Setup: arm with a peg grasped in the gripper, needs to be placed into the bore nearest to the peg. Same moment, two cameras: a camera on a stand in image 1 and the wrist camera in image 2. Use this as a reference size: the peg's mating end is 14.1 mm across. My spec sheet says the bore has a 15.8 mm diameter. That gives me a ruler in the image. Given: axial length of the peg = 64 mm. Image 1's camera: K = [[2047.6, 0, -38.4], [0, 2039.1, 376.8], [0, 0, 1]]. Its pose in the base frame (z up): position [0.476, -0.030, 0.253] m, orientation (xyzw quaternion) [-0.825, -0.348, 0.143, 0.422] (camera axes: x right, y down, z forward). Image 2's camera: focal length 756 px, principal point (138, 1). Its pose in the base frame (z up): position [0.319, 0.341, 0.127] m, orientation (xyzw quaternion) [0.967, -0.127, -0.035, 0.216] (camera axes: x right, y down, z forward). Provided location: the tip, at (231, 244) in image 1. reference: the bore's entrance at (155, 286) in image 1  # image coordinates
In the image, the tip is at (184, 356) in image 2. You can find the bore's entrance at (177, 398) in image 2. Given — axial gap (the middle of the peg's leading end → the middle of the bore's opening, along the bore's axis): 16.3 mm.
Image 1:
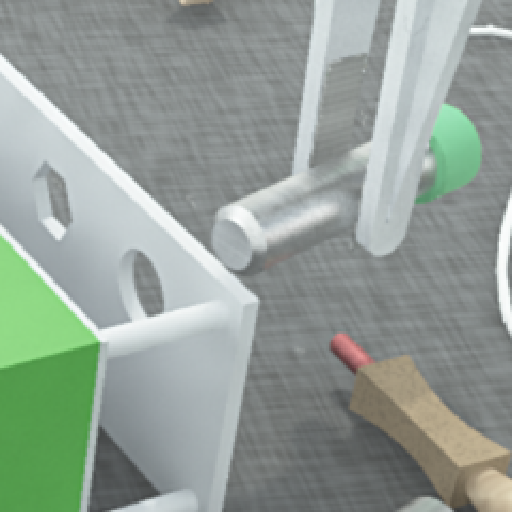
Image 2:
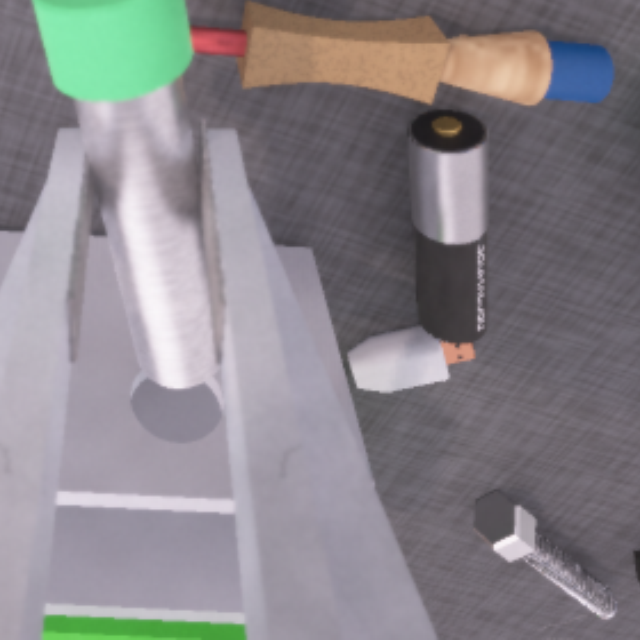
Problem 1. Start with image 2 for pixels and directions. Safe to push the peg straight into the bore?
No. Tilt the peg's rear end 13° right, pivoting on its tip. Shift the peg 5.1 mm away from the camera. Then push it straight in.
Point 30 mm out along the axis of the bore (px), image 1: (288, 252)
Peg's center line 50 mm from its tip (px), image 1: (402, 165)
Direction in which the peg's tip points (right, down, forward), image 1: [-0.76, 0.35, -0.55]
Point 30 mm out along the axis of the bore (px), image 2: (192, 264)
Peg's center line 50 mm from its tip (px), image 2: (126, 79)
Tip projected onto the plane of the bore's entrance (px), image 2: (175, 426)
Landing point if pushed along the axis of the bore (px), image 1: (157, 263)
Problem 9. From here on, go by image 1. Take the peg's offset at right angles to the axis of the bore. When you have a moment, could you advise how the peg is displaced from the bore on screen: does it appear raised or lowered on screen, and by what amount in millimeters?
Raised, 4.1 mm
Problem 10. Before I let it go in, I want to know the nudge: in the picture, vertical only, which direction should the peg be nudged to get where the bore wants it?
Down
